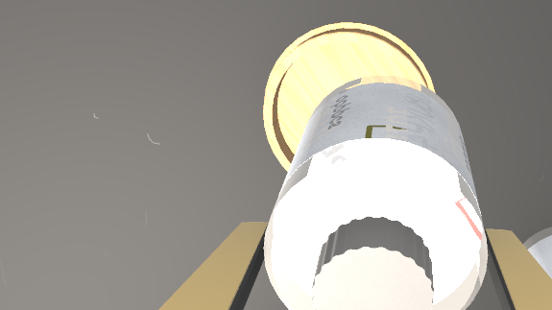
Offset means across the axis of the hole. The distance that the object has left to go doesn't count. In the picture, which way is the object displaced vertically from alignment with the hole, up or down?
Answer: Up

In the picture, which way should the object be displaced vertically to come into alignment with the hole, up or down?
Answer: Down

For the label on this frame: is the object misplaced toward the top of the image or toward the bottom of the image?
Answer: Top

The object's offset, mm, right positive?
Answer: 15.1 mm

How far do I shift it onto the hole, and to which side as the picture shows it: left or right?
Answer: 15.1 mm to the left

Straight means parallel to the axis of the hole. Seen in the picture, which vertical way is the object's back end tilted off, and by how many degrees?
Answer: Down, 5°

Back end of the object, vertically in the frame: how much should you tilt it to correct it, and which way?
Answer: 5°, up
